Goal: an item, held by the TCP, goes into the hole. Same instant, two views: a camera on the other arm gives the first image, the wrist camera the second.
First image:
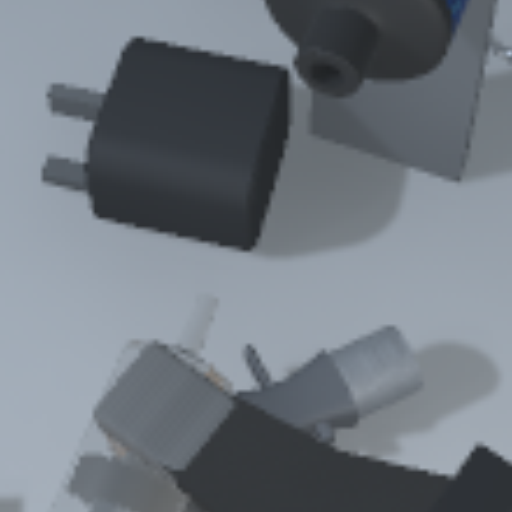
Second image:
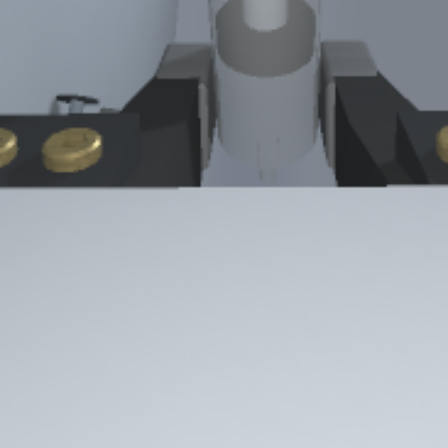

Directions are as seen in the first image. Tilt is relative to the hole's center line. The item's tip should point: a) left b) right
b

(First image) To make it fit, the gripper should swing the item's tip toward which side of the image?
Right

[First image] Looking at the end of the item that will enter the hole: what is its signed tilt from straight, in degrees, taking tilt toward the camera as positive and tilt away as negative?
7°
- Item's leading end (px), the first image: [209, 298]
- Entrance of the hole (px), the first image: [326, 74]
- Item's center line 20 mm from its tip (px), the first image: [164, 401]
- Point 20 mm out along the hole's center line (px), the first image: [287, 156]
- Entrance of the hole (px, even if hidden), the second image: [243, 333]
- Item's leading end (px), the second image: [268, 177]
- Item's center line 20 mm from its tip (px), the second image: [266, 104]
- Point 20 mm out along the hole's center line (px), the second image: [251, 282]
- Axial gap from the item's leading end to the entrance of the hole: 52.9 mm
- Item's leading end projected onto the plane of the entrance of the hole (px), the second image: [245, 326]
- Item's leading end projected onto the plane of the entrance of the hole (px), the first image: [318, 71]
